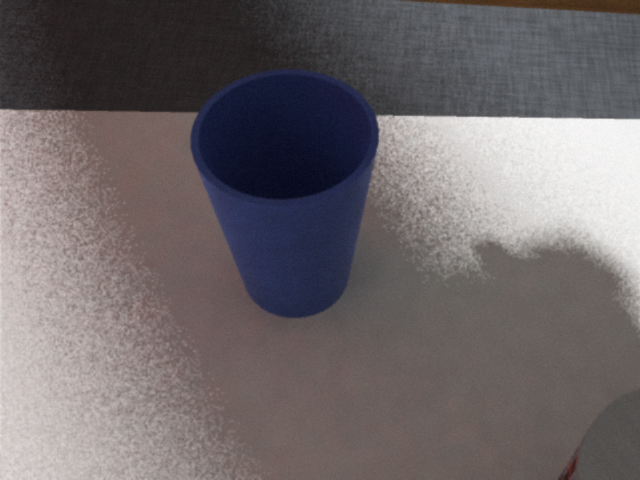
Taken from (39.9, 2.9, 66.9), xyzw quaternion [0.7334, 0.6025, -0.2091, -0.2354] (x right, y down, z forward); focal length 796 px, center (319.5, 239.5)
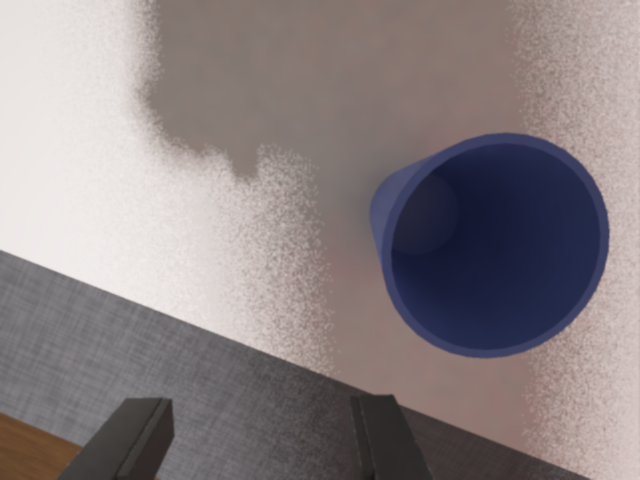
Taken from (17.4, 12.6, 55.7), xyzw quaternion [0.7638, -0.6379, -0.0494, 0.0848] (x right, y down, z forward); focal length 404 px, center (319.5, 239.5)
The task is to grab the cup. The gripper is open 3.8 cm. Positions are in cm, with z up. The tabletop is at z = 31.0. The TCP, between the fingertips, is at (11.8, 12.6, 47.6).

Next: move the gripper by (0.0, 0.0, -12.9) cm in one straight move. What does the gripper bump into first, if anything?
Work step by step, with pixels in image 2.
Path of the gripper's tip: (261, 415) to (287, 265)
Height above the table: 16.6 cm to 3.7 cm
After 9.4 cm, a finger hits the cup at (392, 301).
Answer: The cup
